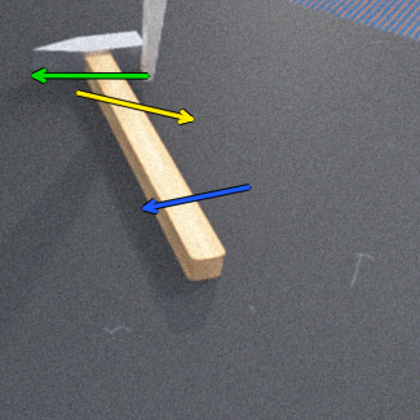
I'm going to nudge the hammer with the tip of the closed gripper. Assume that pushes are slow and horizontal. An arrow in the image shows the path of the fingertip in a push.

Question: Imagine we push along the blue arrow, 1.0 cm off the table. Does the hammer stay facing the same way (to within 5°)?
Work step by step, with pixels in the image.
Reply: The push goes from (248, 187) to (144, 208).
In the image, it goes mostly left.
The center of mass is at (103, 66).
The push's line passes below the center of mass.
Pushing left, below the center of mass, turns it clockwise.
Answer: No.
